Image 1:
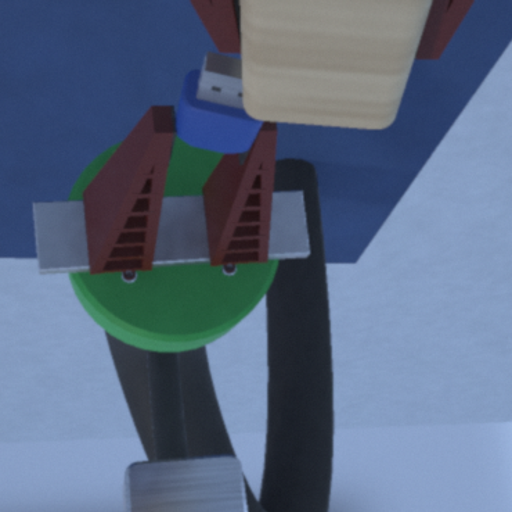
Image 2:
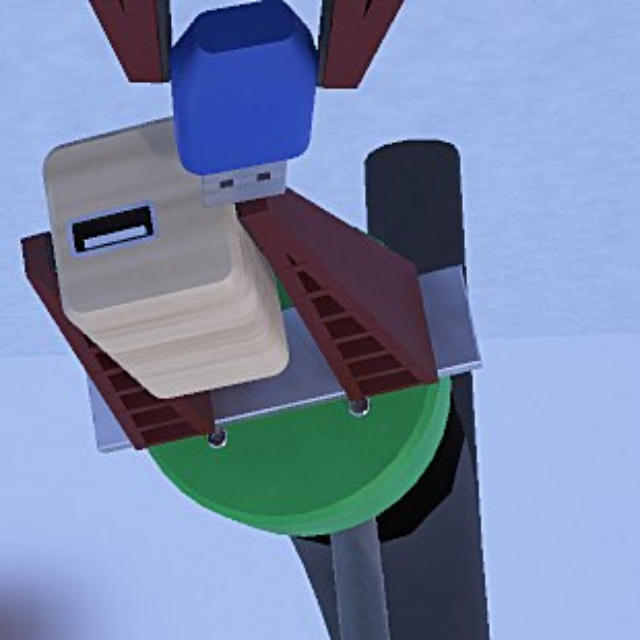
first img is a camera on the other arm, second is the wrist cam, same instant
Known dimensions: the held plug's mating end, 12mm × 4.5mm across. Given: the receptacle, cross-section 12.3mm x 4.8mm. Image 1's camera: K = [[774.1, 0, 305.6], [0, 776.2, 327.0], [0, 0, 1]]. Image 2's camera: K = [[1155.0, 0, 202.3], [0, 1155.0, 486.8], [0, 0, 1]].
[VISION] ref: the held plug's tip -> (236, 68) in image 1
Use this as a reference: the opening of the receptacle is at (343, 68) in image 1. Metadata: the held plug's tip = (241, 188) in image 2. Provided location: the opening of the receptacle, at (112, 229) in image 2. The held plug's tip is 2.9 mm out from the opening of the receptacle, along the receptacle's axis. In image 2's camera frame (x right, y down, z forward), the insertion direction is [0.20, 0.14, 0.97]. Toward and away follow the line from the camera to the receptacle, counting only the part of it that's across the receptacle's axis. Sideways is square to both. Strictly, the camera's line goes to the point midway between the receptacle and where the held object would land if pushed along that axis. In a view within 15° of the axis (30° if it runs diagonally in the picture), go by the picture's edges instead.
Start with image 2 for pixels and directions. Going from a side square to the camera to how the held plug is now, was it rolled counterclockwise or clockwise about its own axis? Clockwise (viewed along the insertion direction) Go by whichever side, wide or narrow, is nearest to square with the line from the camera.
Counterclockwise

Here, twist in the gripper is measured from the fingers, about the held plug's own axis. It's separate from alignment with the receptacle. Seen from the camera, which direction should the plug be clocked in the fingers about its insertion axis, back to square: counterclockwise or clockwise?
clockwise

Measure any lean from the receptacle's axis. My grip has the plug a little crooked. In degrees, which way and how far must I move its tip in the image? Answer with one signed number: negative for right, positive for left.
-13°

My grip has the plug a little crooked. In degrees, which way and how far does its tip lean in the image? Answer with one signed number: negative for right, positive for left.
13°

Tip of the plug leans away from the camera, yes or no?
No

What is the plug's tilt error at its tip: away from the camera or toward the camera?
The tip is off by 3° toward the camera.
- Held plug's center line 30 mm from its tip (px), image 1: (214, 129)
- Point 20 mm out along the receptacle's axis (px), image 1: (333, 125)
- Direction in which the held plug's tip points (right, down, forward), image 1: [0.25, -0.15, -0.96]
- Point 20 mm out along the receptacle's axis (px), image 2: (70, 176)
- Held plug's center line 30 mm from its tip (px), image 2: (243, 53)
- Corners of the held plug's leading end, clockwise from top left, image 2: (197, 182), (278, 167), (285, 193), (204, 209)
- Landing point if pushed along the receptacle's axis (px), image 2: (244, 196)
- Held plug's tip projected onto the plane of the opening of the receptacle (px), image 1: (235, 58)
